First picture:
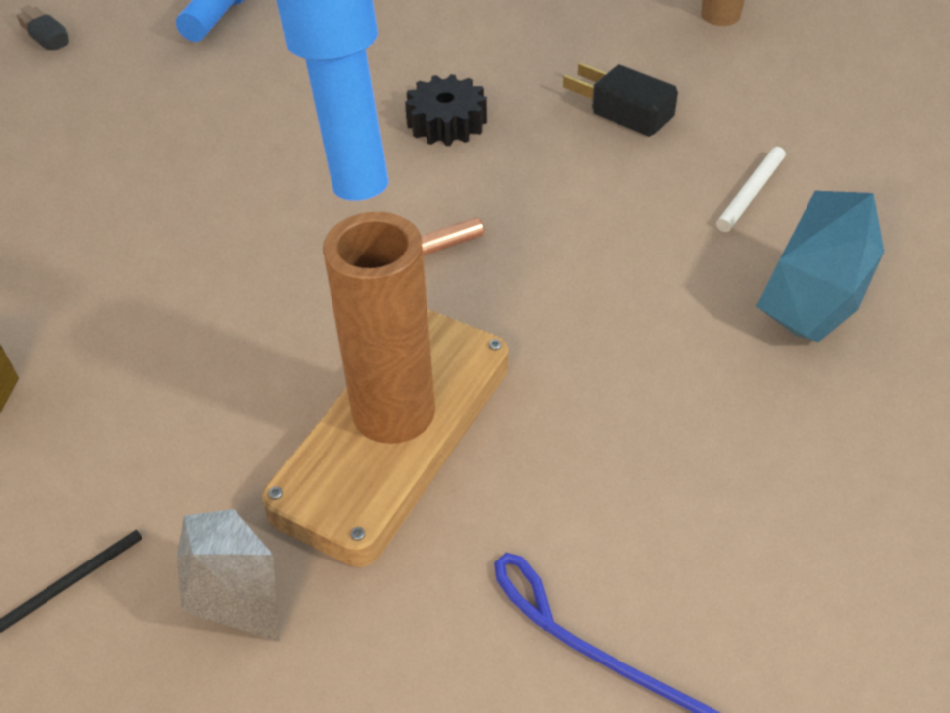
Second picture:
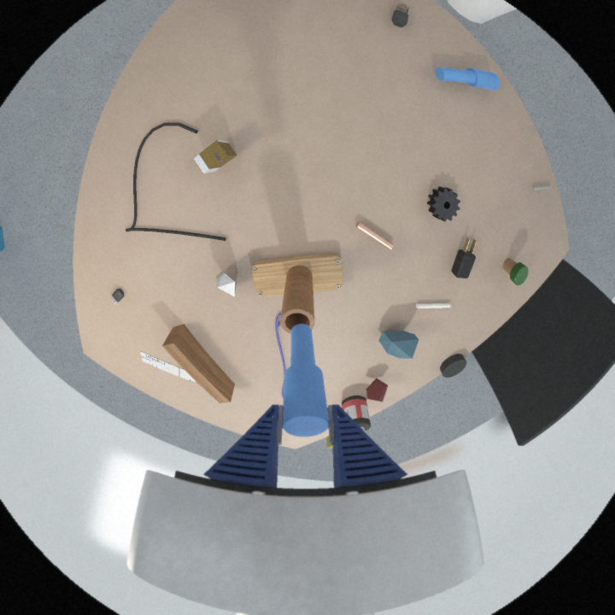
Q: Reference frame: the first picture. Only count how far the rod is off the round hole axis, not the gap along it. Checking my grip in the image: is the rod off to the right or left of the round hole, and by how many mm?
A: Left, 1 mm
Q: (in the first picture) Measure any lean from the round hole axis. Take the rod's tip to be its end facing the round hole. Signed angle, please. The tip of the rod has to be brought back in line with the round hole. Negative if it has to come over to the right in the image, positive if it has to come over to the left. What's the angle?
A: 3°
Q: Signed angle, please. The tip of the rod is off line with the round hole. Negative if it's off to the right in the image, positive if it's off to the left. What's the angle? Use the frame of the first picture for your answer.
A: -3°
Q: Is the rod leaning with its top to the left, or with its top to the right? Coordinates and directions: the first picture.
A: Top to the left
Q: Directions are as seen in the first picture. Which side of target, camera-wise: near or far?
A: Far.
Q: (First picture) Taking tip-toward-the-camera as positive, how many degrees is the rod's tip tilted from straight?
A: 6 degrees
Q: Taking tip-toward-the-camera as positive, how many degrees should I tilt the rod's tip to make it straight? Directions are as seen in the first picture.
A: -6 degrees
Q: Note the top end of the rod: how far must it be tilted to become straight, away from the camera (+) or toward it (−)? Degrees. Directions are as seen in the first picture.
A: -6°
